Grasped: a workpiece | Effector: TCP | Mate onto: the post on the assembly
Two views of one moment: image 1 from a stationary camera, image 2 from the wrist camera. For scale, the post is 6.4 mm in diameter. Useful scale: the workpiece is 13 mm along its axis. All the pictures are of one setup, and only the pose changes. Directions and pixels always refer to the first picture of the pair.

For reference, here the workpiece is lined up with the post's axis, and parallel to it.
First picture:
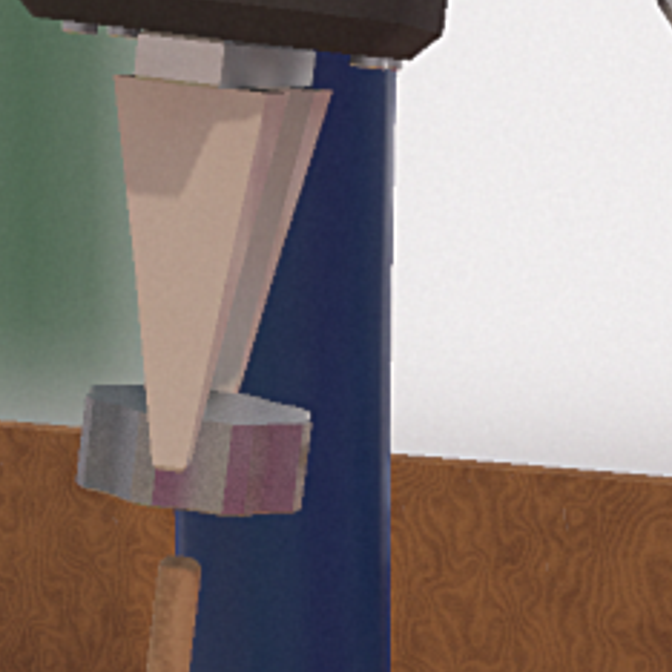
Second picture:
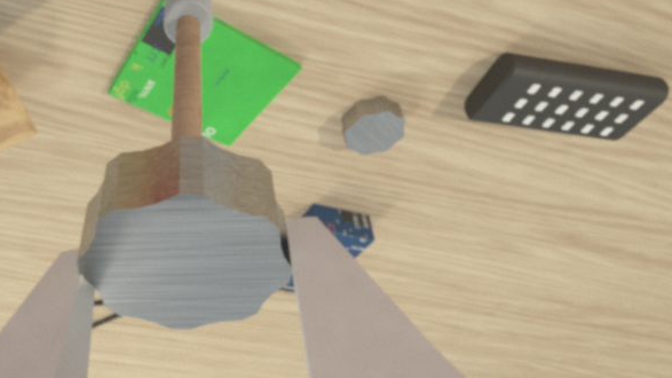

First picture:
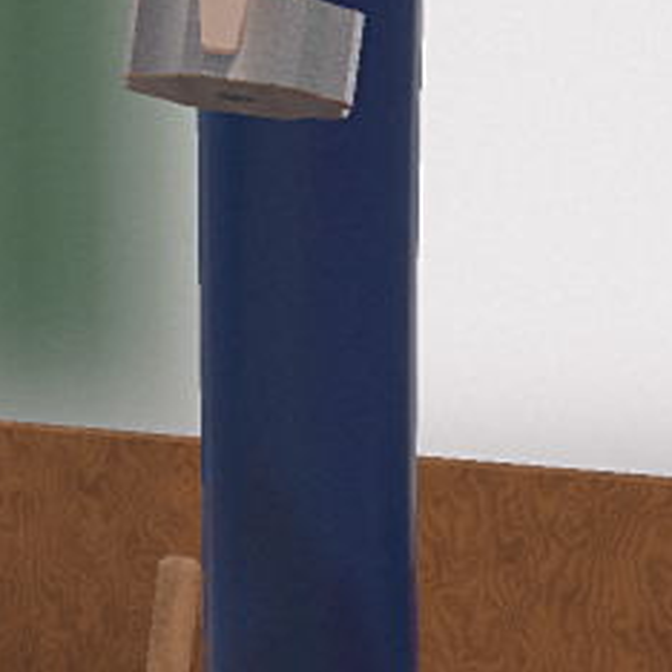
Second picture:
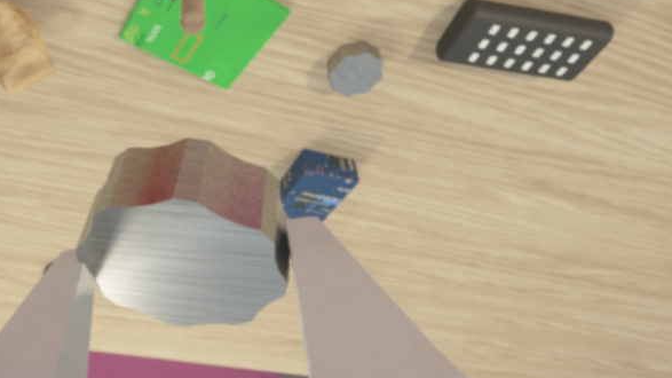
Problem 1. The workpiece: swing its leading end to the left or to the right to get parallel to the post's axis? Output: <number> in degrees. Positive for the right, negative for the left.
0.8

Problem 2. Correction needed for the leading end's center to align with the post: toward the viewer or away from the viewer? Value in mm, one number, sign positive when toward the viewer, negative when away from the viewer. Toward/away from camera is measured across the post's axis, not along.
0.0

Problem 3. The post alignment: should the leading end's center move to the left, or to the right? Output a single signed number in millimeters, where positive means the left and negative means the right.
0.0

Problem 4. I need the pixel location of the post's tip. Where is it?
[181, 559]

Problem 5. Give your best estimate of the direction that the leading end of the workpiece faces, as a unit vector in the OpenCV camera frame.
[-0.13, 0.99, 0.02]
